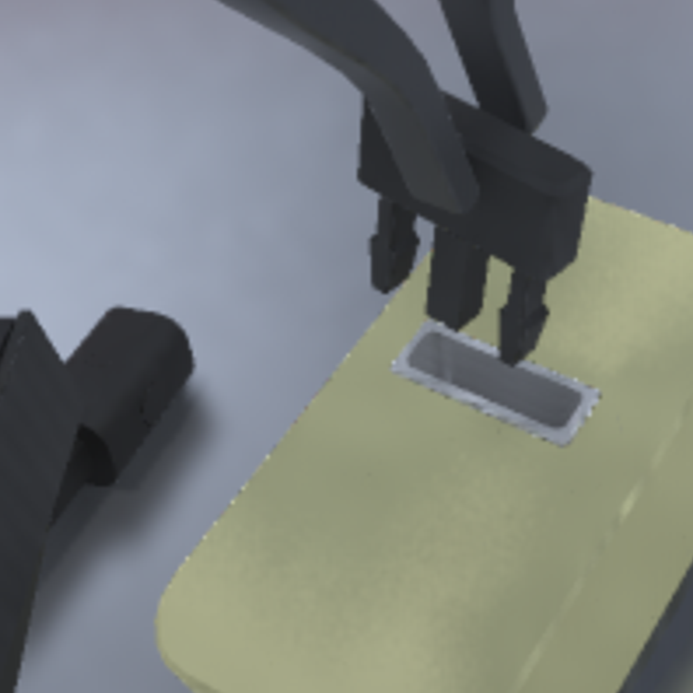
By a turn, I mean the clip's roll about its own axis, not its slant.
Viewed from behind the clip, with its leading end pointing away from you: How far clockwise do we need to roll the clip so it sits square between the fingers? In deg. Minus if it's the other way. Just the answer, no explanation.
-1

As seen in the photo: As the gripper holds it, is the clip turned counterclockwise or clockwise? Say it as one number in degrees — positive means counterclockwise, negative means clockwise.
-1

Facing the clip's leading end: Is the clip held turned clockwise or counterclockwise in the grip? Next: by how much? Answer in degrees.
Counterclockwise, 1°
